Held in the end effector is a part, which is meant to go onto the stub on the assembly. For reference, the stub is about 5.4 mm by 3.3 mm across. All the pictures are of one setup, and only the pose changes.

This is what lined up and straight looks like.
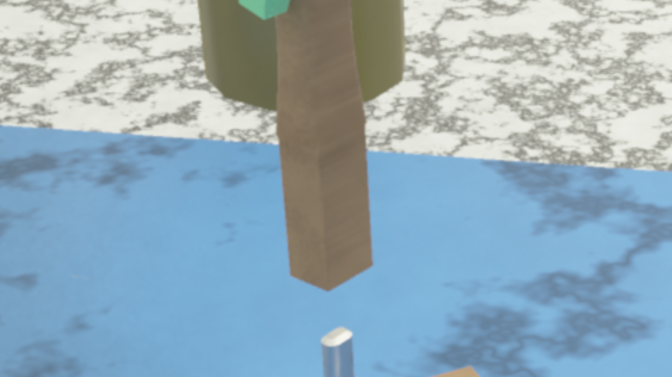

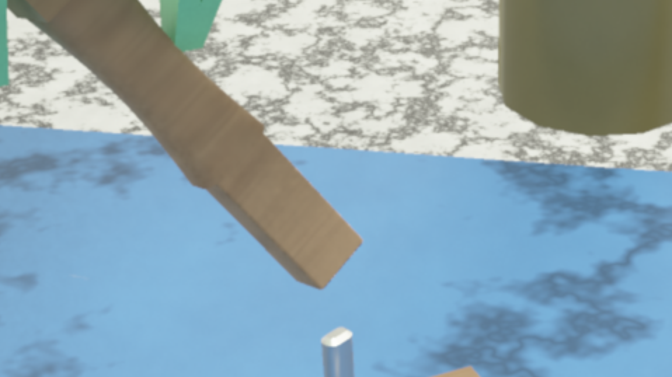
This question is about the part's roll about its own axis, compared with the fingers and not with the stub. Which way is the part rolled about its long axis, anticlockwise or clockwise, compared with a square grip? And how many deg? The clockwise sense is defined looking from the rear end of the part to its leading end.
anticlockwise, 7 degrees
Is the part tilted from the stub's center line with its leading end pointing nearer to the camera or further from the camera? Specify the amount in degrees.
further, 5 degrees
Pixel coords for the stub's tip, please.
(336, 333)
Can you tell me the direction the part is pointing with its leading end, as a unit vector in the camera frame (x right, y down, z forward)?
[0.52, 0.62, 0.59]

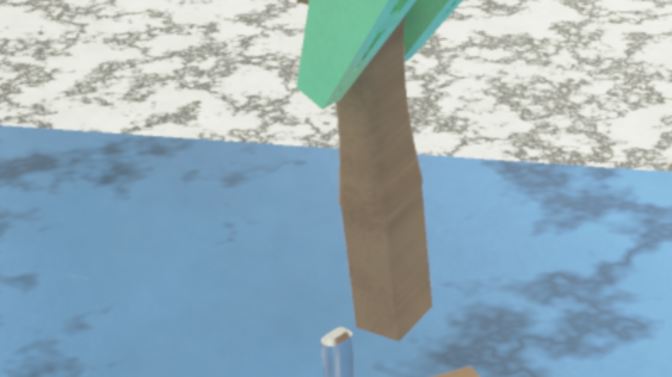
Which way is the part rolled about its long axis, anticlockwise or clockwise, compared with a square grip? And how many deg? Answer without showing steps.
0 degrees
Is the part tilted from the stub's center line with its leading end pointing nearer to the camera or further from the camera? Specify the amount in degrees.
further, 7 degrees
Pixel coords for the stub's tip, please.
(336, 333)
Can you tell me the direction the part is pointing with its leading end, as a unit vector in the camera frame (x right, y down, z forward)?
[0.00, 0.77, 0.63]

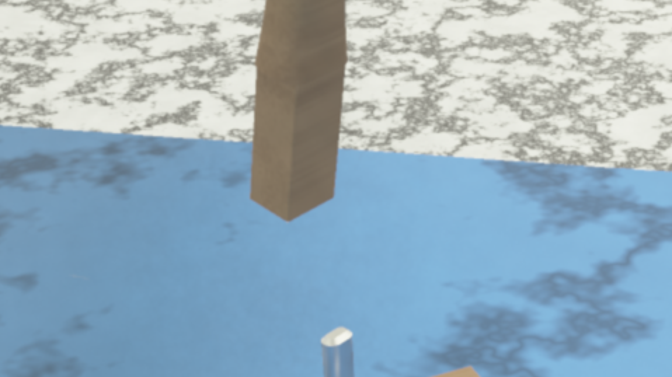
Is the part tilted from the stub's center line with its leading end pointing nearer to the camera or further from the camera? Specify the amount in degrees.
further, 9 degrees
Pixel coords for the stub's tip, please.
(336, 333)
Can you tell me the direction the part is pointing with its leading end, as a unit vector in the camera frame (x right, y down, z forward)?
[-0.18, 0.76, 0.62]

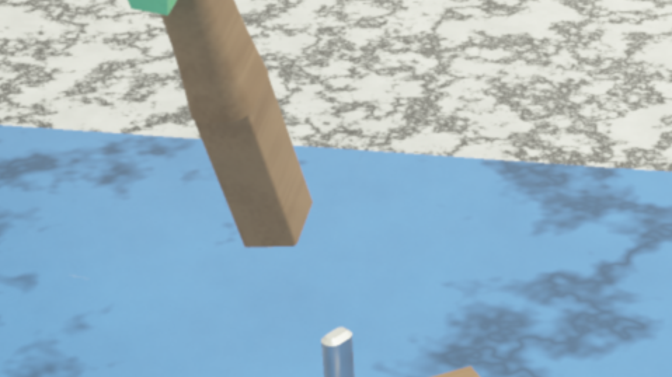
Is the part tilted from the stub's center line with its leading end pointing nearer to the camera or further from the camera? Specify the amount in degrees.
further, 11 degrees
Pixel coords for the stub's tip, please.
(336, 333)
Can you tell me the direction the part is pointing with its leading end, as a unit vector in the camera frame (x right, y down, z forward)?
[0.14, 0.71, 0.69]

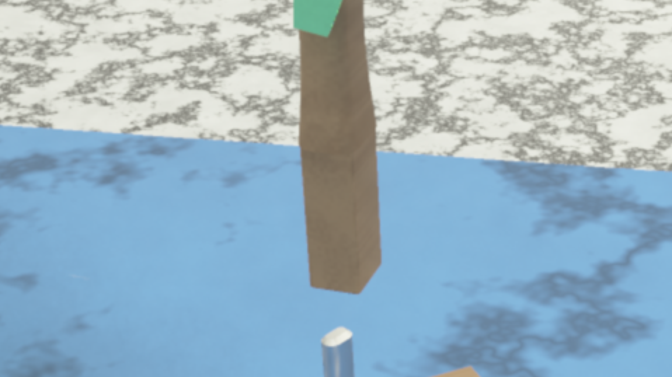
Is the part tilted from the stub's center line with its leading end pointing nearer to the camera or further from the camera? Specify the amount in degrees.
further, 1 degree
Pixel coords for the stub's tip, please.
(336, 333)
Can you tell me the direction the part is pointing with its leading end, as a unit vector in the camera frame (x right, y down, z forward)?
[-0.04, 0.85, 0.53]

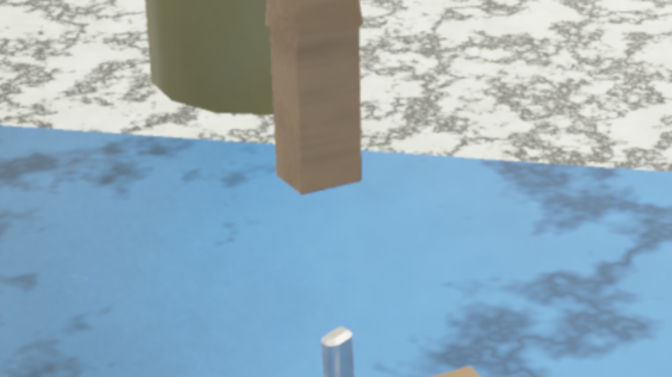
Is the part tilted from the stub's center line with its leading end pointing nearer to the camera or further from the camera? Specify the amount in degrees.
nearer, 2 degrees
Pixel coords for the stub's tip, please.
(336, 333)
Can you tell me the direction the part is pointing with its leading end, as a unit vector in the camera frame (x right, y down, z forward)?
[-0.06, 0.87, 0.48]

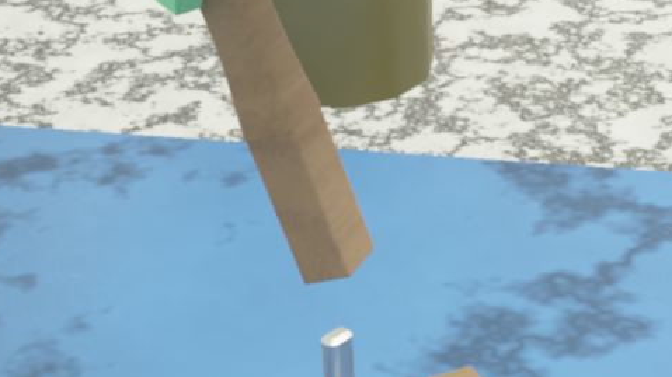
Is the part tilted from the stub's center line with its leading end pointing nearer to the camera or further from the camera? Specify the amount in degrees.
nearer, 10 degrees
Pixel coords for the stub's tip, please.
(336, 333)
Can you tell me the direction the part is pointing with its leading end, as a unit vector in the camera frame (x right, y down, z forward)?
[0.28, 0.87, 0.41]
